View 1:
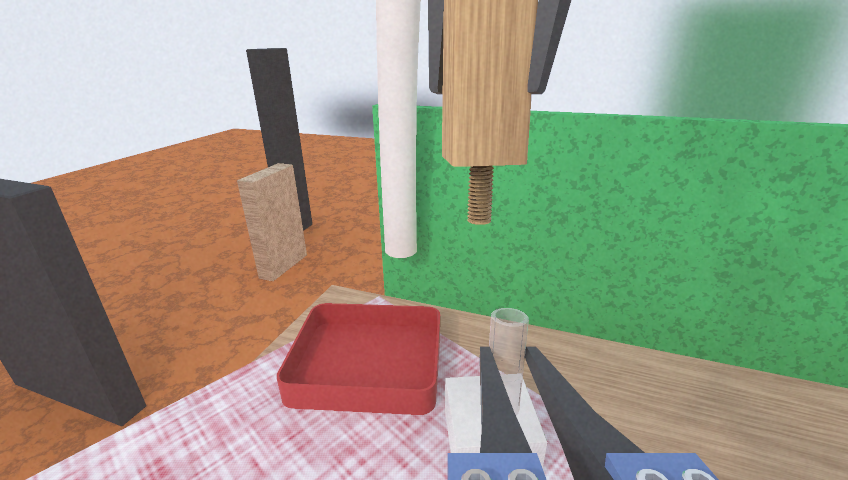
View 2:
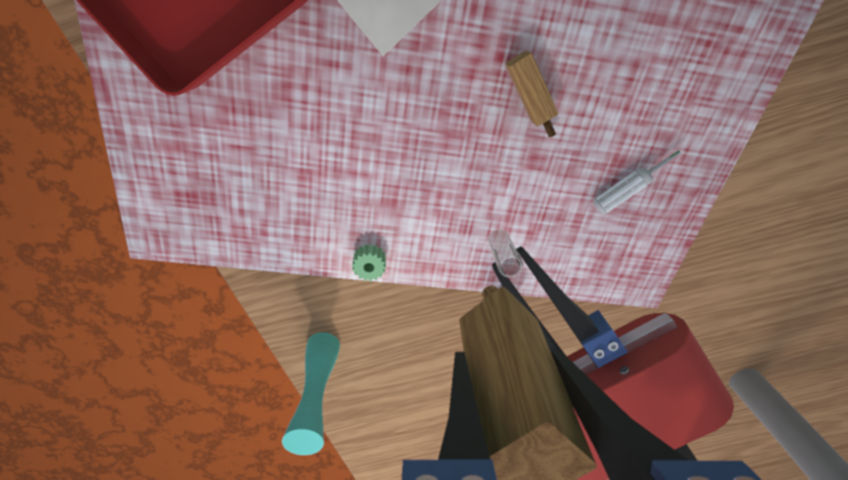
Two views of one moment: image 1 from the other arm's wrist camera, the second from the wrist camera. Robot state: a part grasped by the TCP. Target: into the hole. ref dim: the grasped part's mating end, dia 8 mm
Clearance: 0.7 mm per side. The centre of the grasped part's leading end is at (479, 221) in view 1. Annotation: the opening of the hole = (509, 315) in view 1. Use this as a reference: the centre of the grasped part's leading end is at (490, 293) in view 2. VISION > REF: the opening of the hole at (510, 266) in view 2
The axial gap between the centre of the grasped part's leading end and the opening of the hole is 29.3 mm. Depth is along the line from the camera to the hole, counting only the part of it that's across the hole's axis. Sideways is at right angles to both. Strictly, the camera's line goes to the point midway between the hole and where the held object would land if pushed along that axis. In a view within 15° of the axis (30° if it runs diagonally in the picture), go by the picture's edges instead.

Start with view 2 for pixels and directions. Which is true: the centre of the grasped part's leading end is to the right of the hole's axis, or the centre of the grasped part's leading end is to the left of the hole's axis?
Left
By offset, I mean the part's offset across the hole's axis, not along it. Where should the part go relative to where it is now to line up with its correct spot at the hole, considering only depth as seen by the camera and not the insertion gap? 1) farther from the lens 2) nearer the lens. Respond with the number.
1
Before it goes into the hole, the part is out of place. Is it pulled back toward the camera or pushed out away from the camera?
Pulled back
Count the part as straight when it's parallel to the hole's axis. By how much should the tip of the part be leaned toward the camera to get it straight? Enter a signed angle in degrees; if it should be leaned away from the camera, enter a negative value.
-1.9°
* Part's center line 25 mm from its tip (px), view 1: (482, 143)
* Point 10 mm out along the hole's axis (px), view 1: (512, 288)
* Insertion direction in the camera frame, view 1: [-0.01, 0.95, 0.32]
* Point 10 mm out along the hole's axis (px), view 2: (515, 276)
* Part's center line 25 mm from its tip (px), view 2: (500, 328)
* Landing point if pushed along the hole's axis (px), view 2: (482, 263)
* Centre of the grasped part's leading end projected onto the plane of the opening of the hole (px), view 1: (474, 301)
